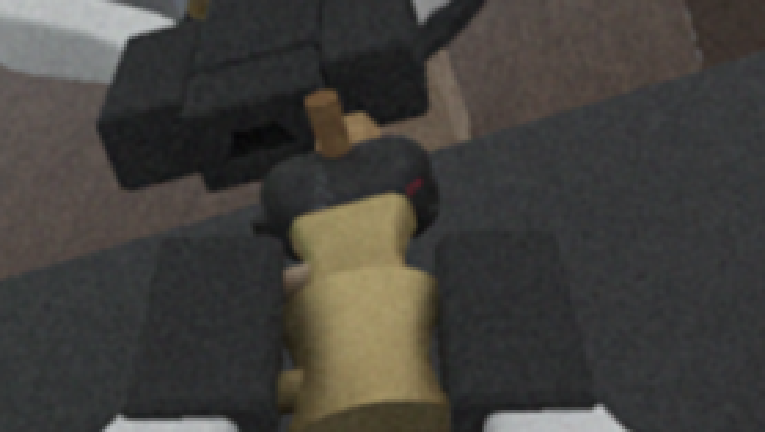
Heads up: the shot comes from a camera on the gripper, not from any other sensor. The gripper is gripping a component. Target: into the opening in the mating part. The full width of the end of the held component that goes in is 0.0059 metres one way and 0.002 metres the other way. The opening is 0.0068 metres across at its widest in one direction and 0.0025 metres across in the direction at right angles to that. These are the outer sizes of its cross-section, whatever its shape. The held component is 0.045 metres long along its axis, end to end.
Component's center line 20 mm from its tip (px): [354, 242]
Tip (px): [345, 125]
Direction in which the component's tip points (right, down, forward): [-0.10, -0.46, 0.88]
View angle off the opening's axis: 25.6°
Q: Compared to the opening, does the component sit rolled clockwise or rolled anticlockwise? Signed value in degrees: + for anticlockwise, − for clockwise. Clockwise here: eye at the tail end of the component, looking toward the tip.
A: -0.9
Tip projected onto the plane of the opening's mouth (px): [345, 111]
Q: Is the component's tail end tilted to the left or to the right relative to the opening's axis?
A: Right
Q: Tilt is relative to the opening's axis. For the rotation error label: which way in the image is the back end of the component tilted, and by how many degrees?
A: Right, 2.4°
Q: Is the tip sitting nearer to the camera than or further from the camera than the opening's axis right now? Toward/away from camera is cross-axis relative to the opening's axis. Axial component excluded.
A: Nearer
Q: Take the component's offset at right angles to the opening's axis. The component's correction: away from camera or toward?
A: Away from the camera.
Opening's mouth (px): [259, 140]
